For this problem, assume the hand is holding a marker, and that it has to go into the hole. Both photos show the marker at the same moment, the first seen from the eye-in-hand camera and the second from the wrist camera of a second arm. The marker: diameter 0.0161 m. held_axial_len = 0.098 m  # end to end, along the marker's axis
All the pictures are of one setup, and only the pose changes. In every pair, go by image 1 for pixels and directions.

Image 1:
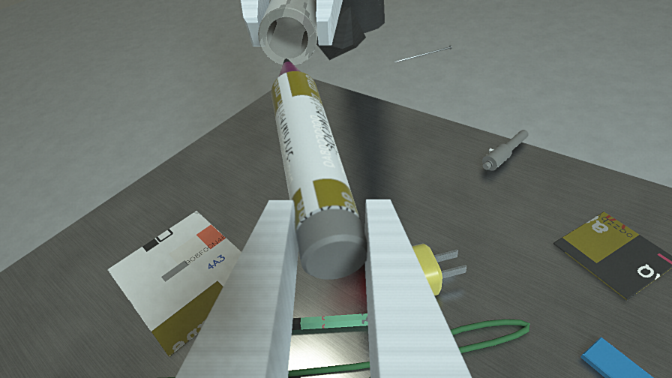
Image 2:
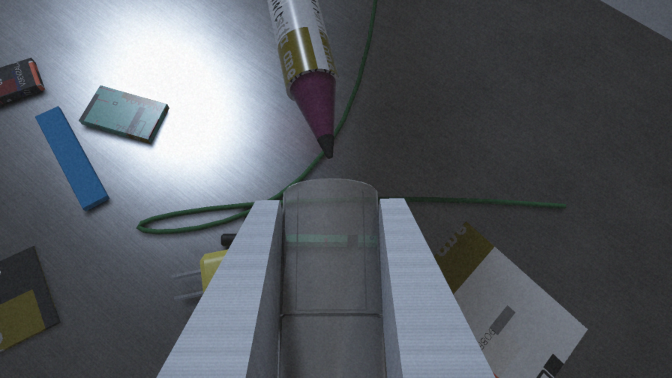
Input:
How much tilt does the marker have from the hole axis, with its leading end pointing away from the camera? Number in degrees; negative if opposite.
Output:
-1
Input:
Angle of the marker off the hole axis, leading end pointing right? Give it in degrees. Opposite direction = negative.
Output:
-13
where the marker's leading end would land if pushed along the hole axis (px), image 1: (289, 49)

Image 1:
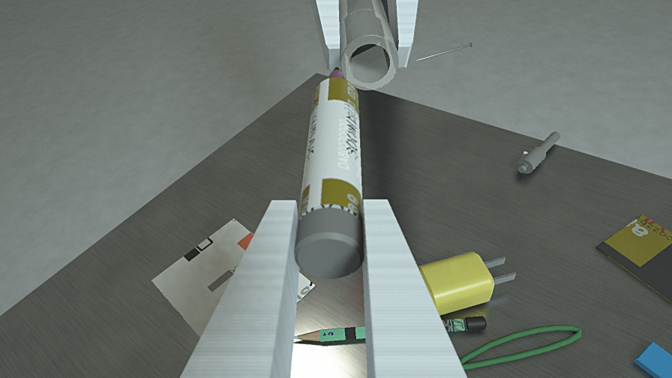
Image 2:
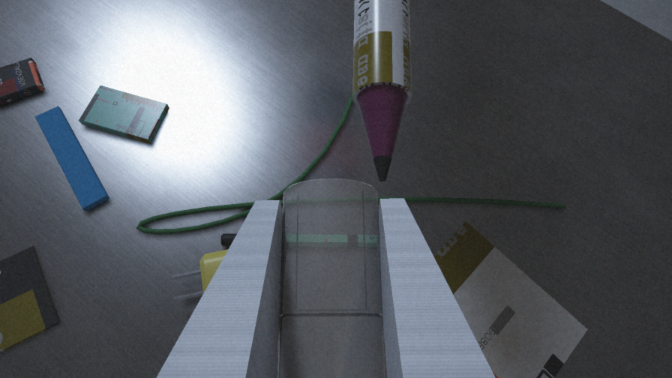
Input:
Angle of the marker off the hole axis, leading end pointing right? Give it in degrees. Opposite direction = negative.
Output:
2
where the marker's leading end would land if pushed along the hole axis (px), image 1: (336, 65)

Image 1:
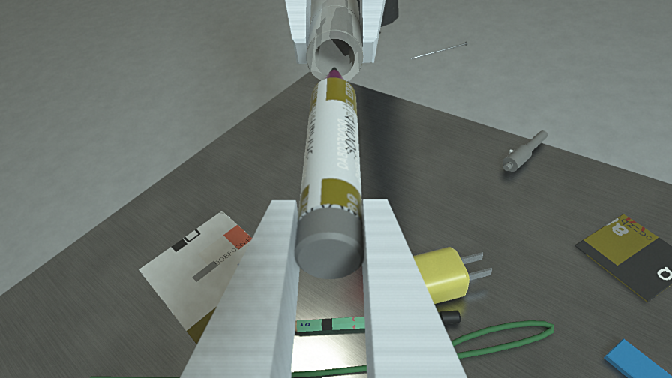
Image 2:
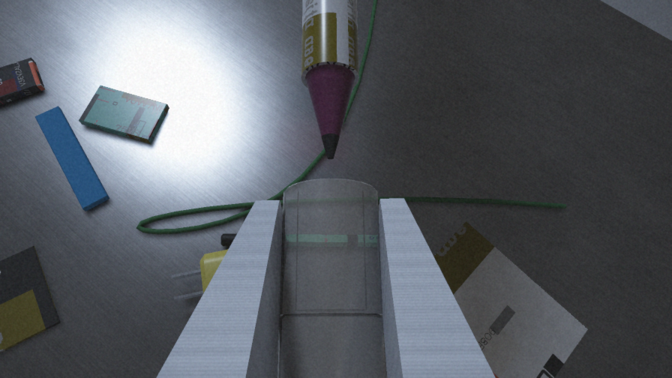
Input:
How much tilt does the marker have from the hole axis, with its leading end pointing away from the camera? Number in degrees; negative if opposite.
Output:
0
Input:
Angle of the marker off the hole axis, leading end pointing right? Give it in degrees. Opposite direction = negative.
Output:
0
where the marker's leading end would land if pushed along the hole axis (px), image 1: (334, 58)

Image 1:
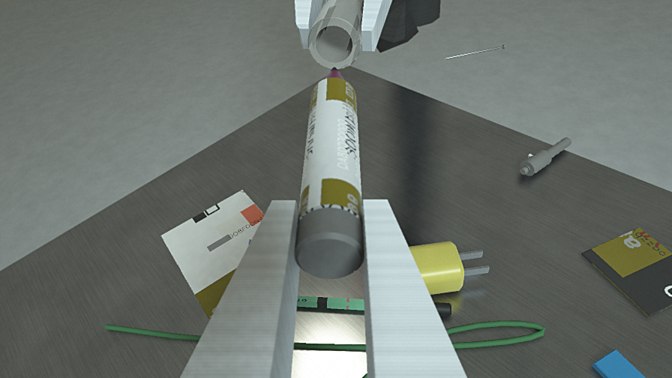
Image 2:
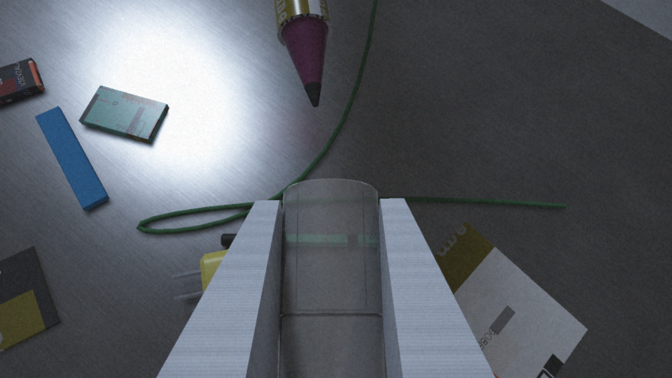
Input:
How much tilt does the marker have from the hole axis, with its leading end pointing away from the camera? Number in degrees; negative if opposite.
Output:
3
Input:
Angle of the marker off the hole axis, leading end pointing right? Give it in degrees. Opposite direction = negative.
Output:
-7
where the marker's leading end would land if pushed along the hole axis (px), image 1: (342, 44)
